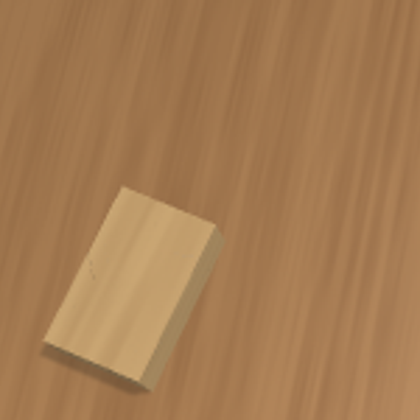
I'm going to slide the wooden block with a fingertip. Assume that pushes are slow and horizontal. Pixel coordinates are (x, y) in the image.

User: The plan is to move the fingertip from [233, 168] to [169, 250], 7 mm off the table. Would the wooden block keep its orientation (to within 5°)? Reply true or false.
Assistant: true
